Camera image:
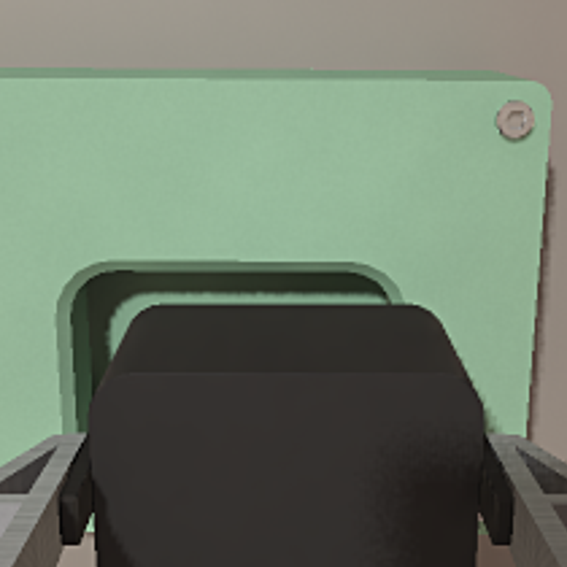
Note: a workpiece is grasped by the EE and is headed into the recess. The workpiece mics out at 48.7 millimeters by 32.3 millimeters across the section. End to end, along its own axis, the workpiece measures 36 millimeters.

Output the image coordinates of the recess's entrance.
[232, 381]
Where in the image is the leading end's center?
[285, 405]
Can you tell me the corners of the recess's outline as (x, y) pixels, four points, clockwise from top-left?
[65, 272], [396, 274], [389, 483], [77, 482]
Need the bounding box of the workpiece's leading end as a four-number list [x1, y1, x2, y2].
[122, 303, 448, 501]
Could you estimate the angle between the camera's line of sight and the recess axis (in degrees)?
17 deg
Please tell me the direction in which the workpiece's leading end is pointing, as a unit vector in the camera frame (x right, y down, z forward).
[0.00, -0.33, 0.94]
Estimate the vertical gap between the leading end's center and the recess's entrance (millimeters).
8 mm
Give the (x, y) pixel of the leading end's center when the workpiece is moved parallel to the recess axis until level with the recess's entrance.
[285, 389]
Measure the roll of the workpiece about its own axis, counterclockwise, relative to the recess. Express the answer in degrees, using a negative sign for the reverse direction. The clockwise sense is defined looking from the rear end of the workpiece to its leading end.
0
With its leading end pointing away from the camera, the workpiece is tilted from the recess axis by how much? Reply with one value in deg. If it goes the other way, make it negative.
0
